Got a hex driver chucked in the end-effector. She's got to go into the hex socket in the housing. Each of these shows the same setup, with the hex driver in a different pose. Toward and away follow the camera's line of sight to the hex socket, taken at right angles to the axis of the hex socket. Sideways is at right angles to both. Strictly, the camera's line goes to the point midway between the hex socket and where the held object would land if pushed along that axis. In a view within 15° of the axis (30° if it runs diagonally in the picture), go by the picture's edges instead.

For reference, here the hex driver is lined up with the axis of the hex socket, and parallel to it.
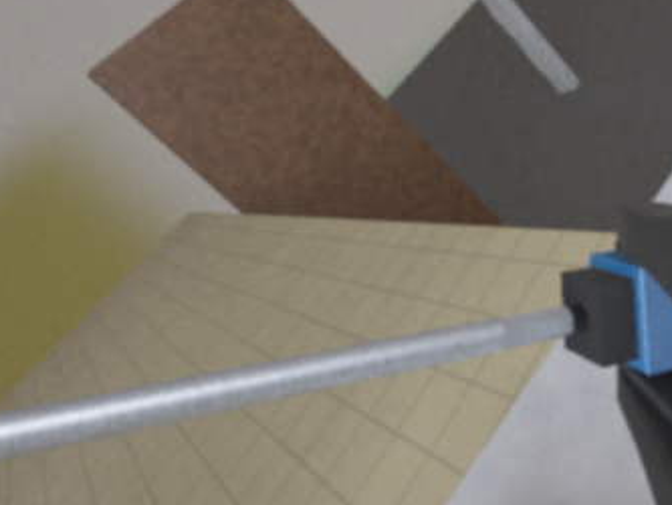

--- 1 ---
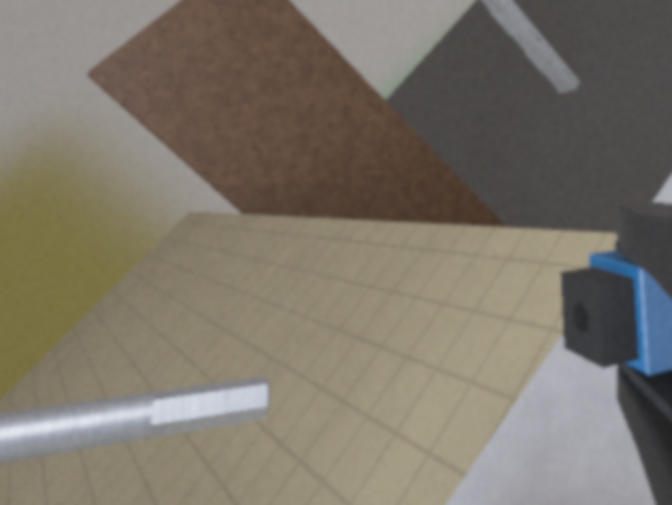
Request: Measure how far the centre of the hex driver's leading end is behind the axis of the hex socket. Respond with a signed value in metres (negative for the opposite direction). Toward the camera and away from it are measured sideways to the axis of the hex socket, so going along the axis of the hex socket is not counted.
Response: -0.0038
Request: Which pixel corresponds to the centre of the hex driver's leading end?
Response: (267, 396)
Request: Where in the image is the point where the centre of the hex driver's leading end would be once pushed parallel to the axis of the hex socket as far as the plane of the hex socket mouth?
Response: (597, 326)
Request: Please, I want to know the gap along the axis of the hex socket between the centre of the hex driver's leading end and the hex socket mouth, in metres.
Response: 0.0393 m

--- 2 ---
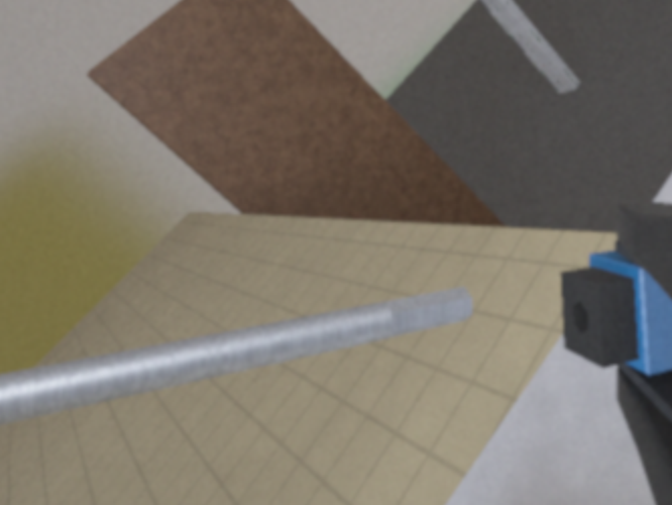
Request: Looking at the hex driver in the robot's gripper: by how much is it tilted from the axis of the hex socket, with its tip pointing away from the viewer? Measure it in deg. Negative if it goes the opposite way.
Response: 5
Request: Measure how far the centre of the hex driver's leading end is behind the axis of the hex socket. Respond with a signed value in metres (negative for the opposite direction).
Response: -0.0036
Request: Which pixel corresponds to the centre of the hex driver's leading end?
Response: (466, 303)
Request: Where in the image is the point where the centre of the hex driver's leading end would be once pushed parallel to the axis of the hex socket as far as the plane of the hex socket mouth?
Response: (587, 281)
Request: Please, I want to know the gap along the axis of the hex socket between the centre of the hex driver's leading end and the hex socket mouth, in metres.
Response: 0.0170 m

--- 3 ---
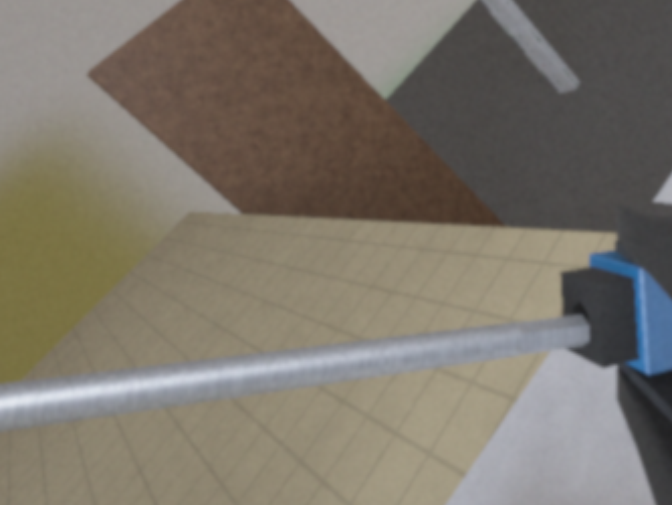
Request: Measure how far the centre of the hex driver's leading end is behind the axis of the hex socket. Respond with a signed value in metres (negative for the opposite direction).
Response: -0.0009
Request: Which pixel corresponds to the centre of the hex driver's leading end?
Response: (583, 330)
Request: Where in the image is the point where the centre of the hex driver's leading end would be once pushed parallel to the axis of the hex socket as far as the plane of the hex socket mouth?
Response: (586, 329)
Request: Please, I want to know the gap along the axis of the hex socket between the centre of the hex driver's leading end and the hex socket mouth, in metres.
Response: 0.0005 m

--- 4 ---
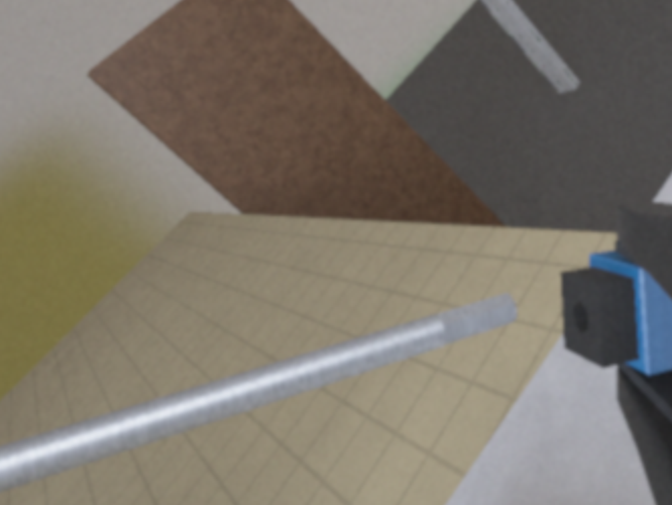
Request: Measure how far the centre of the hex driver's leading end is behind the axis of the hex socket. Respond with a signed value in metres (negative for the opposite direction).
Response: 0.0018
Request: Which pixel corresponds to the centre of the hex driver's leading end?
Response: (511, 307)
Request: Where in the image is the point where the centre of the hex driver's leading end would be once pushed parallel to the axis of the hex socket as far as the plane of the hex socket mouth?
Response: (569, 296)
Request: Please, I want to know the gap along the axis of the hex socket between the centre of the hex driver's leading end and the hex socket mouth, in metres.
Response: 0.0088 m

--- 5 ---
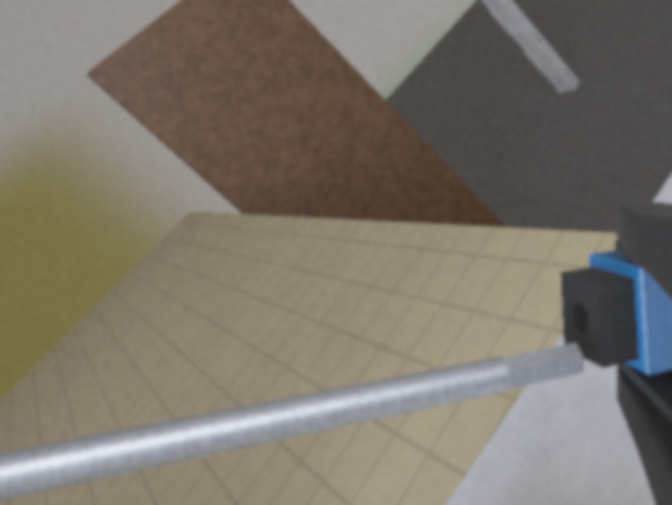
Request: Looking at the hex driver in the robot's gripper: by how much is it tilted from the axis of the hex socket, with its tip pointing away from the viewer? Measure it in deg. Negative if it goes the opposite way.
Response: -5
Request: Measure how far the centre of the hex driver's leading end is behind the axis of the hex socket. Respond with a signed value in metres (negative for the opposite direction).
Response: -0.0025
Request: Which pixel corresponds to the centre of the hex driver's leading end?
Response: (577, 358)
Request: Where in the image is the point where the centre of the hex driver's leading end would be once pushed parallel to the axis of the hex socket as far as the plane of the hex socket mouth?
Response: (598, 353)
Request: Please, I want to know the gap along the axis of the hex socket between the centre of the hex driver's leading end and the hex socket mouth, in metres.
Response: 0.0031 m

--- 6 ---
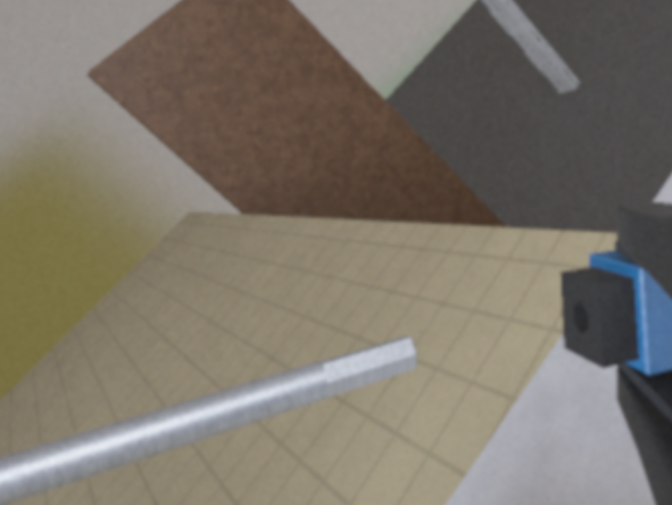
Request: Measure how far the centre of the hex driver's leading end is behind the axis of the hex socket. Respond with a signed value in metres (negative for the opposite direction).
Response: -0.0010
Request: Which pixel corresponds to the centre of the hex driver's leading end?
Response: (412, 351)
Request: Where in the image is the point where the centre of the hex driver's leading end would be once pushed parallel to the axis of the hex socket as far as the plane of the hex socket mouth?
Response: (584, 316)
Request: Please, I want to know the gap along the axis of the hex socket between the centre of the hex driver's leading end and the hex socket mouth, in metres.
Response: 0.0234 m

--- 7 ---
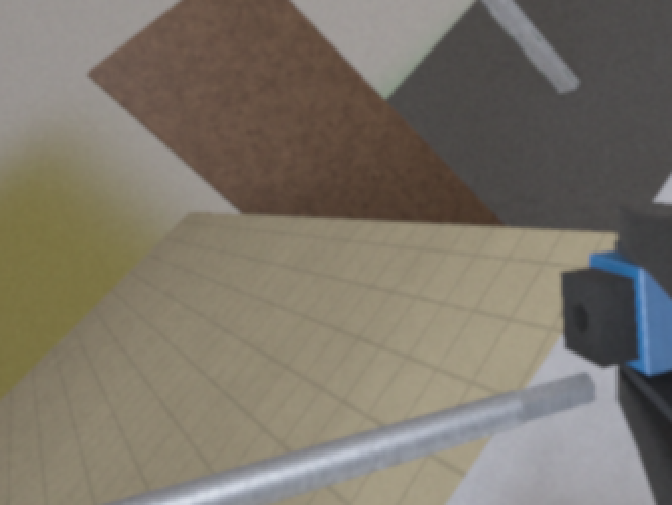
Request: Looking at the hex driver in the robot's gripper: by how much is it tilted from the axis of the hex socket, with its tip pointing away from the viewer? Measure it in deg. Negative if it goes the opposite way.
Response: -1
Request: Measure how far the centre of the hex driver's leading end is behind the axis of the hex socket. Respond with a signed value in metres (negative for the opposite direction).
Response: -0.0027
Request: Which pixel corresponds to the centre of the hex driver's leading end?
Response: (589, 386)
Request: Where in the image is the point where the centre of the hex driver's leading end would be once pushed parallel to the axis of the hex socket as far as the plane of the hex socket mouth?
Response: (606, 382)
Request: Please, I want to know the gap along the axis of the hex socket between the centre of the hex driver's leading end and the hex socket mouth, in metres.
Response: 0.0025 m
